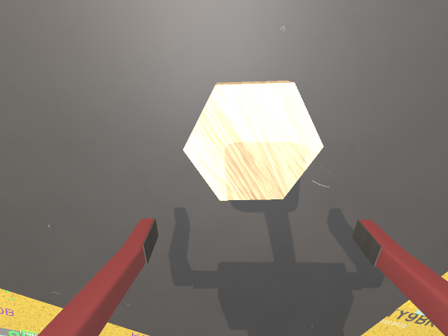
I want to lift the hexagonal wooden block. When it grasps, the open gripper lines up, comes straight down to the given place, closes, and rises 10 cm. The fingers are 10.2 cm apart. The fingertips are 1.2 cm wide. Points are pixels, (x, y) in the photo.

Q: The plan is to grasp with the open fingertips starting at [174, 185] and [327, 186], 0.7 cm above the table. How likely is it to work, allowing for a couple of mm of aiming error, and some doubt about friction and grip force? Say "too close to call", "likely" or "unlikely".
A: too close to call
